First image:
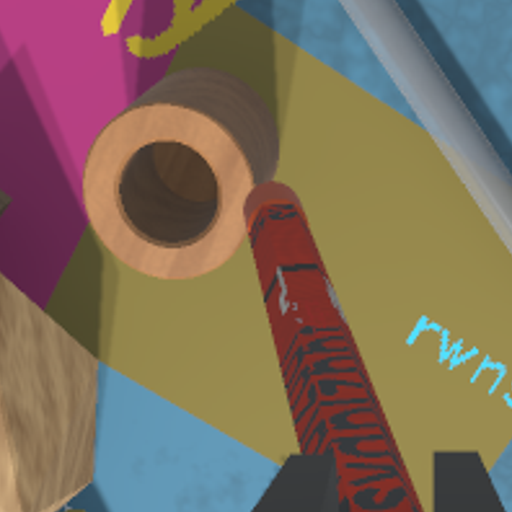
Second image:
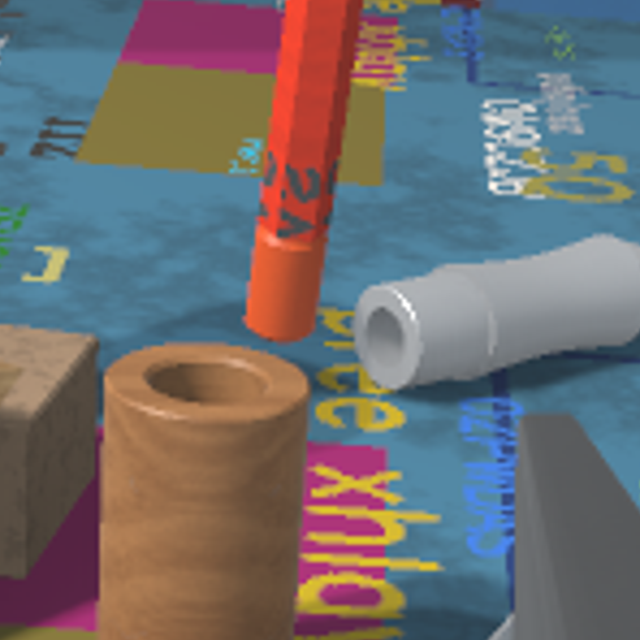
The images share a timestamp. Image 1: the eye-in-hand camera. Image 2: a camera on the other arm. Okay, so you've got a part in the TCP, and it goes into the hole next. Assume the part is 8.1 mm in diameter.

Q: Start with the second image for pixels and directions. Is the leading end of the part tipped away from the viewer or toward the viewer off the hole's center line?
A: away

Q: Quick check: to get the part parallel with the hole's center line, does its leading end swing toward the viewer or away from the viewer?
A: toward

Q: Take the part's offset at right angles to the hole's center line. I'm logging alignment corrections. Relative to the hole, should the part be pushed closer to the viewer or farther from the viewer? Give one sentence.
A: It should be pushed farther from the viewer.

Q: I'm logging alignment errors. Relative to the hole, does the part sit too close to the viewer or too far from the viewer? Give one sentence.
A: It sits too close to the viewer.
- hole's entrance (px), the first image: (168,193)
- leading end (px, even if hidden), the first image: (272,210)
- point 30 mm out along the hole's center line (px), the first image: (133,237)
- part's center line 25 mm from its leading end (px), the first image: (285,252)
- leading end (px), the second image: (278,330)
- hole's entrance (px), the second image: (208,379)
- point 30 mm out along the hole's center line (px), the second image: (219,142)
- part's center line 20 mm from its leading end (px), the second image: (300,173)
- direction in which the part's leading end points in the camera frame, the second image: [-0.16, 0.82, 0.55]
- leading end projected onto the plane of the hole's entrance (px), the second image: (272,427)
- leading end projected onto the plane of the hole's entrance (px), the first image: (279,193)

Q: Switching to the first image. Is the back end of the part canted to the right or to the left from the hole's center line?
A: right

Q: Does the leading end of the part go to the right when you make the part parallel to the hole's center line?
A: yes
